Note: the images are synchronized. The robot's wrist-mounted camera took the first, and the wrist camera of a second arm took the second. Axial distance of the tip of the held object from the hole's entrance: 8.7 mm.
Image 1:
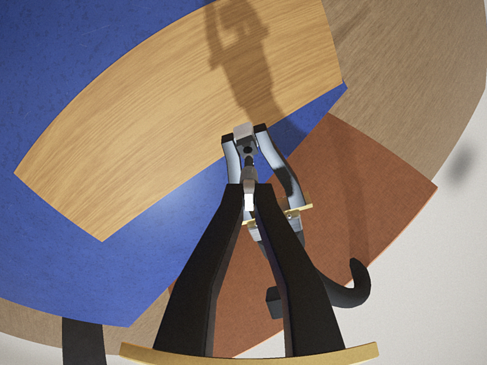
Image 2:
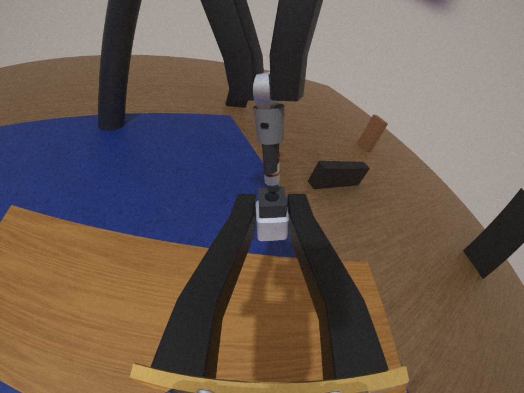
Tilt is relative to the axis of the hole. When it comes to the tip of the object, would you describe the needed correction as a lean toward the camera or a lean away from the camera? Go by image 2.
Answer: Away

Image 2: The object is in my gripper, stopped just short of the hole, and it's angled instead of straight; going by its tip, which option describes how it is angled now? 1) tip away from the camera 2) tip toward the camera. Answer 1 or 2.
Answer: 2

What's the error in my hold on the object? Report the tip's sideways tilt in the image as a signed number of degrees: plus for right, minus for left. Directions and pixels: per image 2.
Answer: 3°

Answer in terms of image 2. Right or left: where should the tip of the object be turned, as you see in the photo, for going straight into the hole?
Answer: left
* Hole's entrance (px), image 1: [247, 150]
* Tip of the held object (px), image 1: [248, 157]
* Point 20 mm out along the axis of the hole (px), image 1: [250, 167]
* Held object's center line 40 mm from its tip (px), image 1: [249, 192]
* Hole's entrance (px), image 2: [272, 196]
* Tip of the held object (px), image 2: [272, 182]
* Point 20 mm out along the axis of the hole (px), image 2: [272, 162]
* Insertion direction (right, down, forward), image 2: [0.02, 0.72, 0.69]
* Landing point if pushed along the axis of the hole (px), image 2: [272, 196]
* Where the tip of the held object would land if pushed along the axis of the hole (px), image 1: [247, 150]
